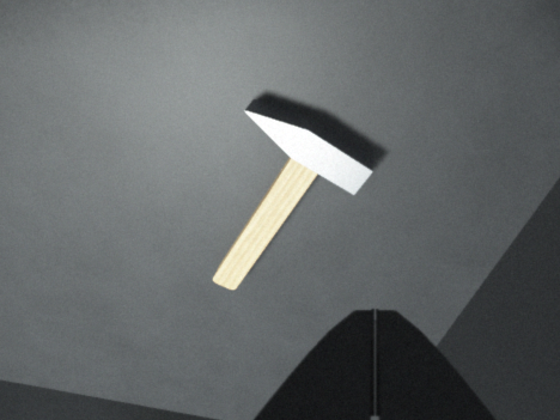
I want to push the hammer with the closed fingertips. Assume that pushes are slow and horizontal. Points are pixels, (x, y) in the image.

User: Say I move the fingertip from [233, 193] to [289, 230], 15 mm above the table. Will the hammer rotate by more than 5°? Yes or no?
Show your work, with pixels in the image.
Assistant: In the image, it goes mostly right.
The center of mass is at [314, 157].
The push's line passes below the center of mass.
Pushing right, below the center of mass, turns it counterclockwise.
Answer: Yes
